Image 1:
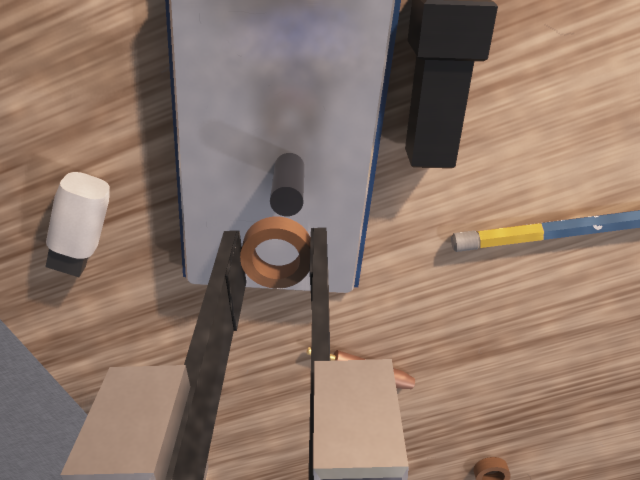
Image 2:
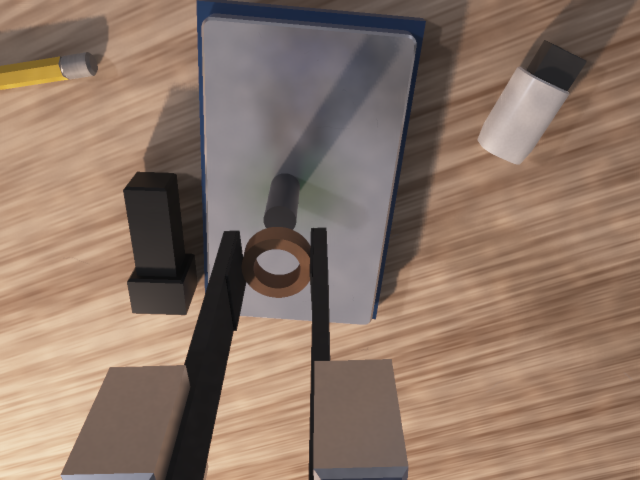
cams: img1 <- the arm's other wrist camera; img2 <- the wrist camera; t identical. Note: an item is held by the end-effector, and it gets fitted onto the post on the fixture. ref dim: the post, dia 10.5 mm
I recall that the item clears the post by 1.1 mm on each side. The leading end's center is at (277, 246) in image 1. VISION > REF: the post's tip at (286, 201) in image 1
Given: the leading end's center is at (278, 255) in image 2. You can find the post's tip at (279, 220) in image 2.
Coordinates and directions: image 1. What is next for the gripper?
Shift the item 1.3 mm right and 1.5 mm towards the camera. Then guide it straight on.
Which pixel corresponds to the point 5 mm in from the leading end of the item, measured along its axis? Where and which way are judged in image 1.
(276, 256)
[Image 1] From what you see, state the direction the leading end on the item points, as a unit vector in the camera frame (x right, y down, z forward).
[0.00, -0.52, 0.85]
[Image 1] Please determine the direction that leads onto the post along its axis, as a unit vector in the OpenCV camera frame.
[-0.01, -0.54, 0.84]
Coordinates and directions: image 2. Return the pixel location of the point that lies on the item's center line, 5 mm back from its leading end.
(277, 265)
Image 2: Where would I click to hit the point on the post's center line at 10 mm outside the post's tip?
(277, 236)
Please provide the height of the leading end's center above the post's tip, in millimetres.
23.5 mm
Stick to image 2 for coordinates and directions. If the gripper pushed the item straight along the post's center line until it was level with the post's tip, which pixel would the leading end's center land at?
(284, 217)
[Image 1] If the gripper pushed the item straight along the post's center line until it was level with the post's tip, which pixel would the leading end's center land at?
(281, 205)
